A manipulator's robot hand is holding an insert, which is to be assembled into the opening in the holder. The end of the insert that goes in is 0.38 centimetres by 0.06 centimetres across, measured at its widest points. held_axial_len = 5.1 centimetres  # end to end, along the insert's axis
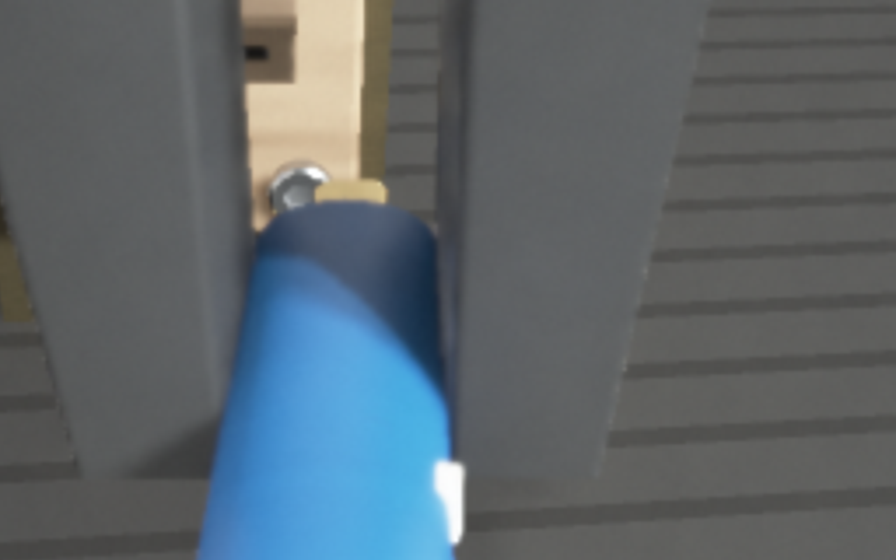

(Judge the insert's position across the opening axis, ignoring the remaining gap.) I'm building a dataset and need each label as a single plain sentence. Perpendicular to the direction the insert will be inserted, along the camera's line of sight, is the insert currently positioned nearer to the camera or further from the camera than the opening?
It is positioned further from the camera.
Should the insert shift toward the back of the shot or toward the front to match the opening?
Toward the front
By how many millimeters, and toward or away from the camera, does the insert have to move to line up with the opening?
3.4 mm toward the camera.
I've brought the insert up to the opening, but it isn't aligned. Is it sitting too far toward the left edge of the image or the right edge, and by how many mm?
The right edge, 6.1 mm
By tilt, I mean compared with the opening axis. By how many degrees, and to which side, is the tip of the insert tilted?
5° to the right
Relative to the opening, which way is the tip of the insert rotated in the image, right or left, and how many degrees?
Right, 5 degrees
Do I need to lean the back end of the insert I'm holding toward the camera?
No.
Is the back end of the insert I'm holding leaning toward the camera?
Yes.
